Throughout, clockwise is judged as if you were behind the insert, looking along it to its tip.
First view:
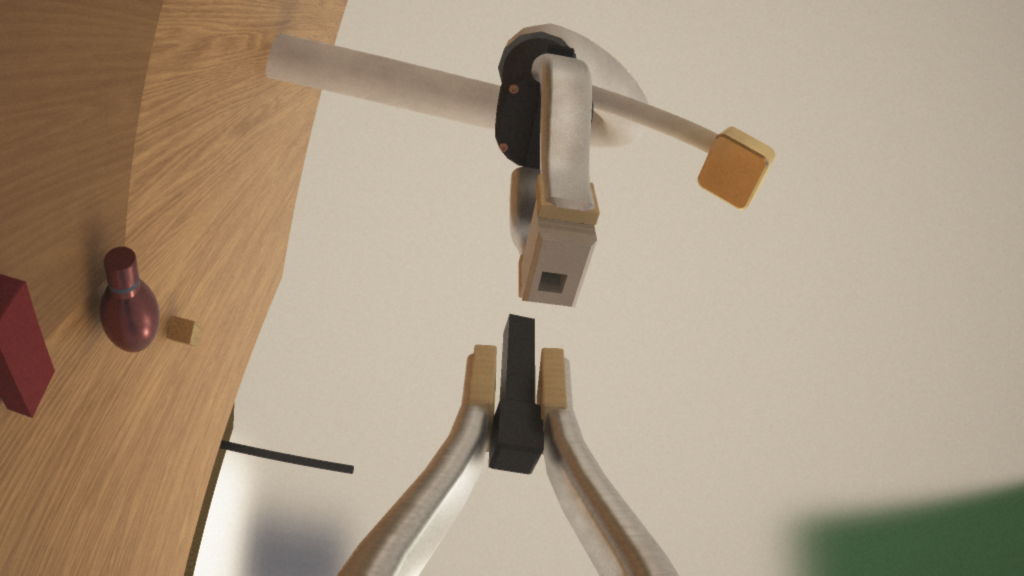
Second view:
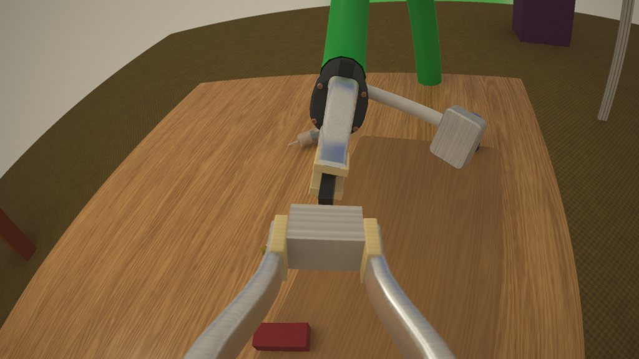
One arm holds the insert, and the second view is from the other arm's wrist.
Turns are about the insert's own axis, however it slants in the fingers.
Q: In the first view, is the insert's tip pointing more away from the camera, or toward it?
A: away

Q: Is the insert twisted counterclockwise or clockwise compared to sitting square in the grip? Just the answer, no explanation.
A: clockwise
